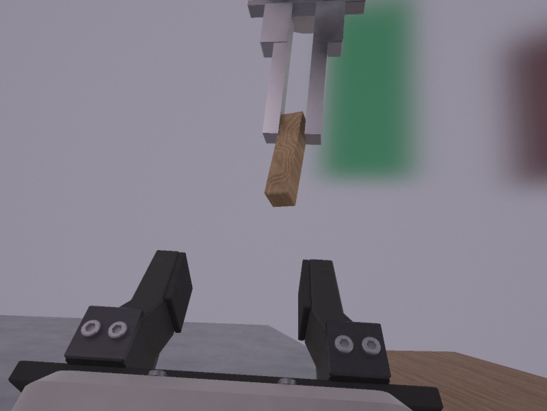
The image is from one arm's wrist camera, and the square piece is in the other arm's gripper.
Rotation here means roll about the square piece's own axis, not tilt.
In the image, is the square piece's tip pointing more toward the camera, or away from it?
toward
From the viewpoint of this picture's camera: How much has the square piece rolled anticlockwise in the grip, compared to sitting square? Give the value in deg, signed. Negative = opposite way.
14
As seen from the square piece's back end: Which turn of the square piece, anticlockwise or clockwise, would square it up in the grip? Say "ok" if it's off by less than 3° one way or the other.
anticlockwise
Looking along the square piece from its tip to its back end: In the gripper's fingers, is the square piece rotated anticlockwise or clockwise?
anticlockwise
